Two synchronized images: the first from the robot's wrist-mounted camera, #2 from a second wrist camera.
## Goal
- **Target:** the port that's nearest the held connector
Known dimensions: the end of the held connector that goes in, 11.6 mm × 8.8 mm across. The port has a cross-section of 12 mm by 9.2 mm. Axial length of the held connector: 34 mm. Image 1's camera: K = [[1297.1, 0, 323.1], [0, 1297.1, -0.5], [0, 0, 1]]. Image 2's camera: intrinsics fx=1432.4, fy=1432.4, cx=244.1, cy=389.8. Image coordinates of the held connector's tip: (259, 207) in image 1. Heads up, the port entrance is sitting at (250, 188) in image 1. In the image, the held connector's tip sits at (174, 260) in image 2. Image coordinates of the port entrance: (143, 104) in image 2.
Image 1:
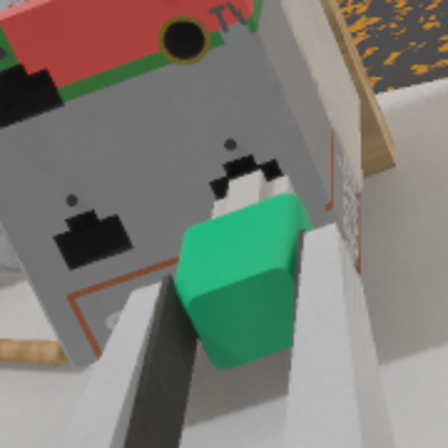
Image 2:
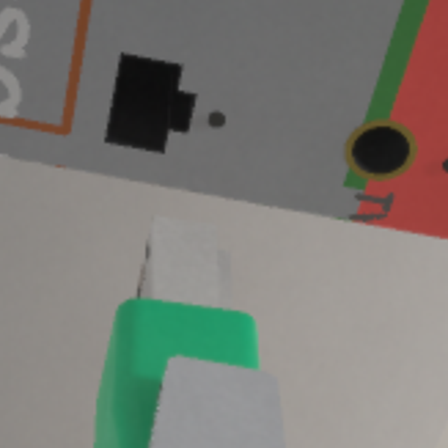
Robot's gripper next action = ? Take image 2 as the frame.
Swing the held connector's rear end 3° left and 3° to the near side, pivoting on its tip. Shift the held connector 5 mm left and 6 mm to the near side. Then push it straight in.
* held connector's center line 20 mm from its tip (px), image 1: (254, 267)
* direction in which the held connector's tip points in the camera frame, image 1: [-0.02, -0.25, 0.97]
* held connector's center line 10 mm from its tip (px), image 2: (174, 326)
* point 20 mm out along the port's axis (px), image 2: (131, 210)
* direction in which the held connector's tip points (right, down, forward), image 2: [-0.03, -0.73, 0.68]
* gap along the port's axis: 20 mm
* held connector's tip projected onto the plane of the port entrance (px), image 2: (182, 151)
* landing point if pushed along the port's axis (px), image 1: (266, 149)
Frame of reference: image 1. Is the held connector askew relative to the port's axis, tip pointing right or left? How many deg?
1° left
